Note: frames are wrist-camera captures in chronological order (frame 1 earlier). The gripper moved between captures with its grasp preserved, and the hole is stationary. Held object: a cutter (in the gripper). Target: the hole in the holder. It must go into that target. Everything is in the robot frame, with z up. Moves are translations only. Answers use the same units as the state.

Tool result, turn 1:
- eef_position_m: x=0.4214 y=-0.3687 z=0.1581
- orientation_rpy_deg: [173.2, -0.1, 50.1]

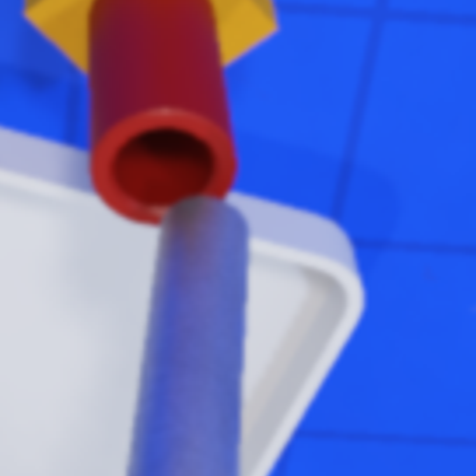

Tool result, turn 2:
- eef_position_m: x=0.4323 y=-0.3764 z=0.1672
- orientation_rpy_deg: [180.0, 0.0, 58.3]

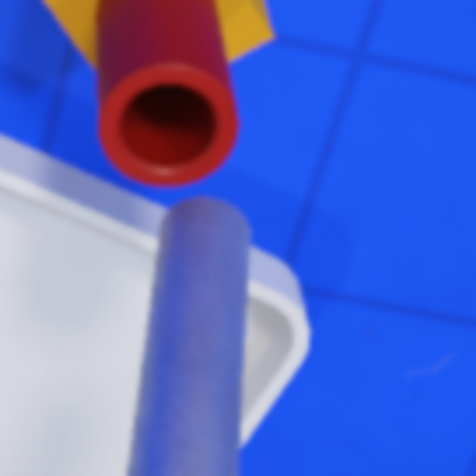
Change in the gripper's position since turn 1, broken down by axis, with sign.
x=0.0109 y=-0.0077 z=0.0091
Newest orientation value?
[180.0, 0.0, 58.3]
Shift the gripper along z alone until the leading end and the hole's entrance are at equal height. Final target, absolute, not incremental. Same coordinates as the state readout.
x=0.4323 y=-0.3764 z=0.1560
